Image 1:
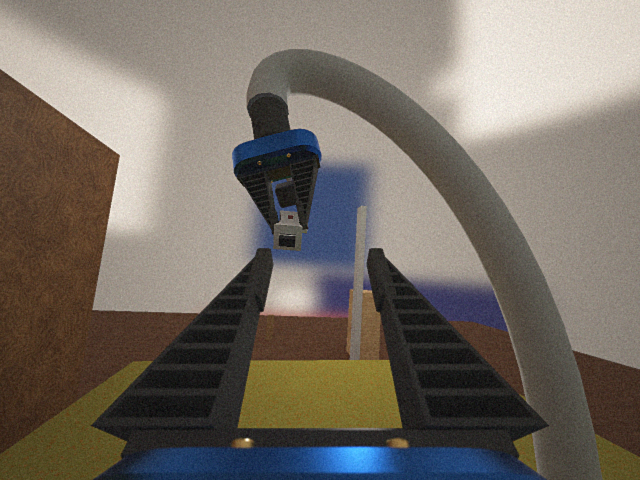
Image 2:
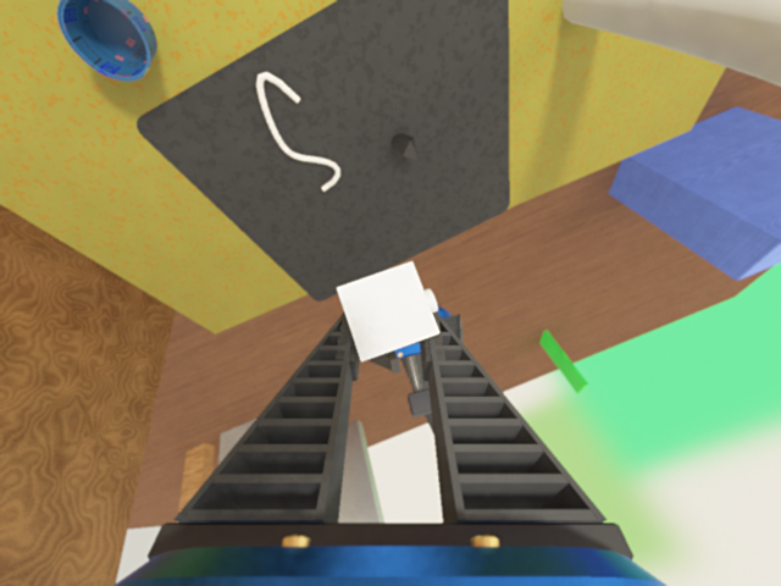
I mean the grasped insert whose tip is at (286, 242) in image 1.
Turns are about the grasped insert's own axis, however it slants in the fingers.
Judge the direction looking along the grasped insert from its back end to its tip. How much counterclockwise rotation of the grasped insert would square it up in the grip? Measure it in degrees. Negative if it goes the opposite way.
-20

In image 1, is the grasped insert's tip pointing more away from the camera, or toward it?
Toward

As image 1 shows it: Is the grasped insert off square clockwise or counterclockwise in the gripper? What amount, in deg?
Clockwise, 20 deg

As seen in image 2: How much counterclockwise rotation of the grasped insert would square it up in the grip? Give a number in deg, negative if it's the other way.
-20

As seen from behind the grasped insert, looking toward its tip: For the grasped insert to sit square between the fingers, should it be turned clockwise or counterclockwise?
Clockwise
